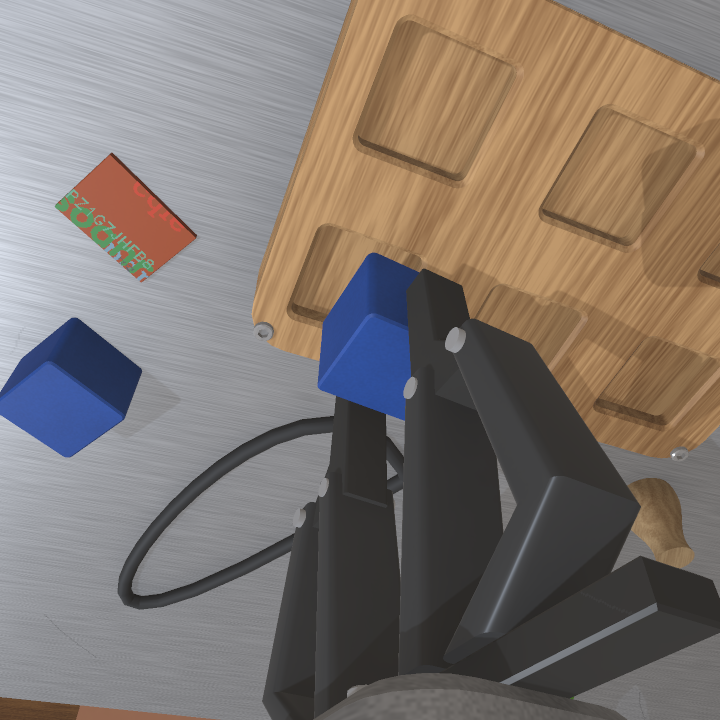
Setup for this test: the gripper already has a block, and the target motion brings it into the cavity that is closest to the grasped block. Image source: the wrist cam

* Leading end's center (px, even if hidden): (391, 309)
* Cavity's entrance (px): (355, 288)
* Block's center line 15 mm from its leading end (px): (392, 346)
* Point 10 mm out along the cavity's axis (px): (356, 307)
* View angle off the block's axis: 40°
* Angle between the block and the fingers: 0°
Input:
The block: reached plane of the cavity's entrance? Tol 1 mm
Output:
No
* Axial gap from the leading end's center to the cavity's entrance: 9.9 mm
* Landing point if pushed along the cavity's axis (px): (389, 290)
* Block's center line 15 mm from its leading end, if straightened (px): (396, 340)
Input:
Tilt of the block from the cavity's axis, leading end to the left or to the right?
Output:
Right
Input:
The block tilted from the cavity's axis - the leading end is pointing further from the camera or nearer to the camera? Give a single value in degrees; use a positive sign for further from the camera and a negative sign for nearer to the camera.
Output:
-8
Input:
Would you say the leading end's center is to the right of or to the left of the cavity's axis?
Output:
Right
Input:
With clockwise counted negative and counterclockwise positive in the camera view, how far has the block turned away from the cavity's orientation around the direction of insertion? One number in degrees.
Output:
-6°
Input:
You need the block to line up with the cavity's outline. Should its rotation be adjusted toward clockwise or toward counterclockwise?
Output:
It should be adjusted toward counterclockwise.
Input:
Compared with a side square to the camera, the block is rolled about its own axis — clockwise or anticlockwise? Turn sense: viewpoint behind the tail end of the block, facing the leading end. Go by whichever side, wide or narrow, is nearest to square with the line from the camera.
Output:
Clockwise
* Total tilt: 9°
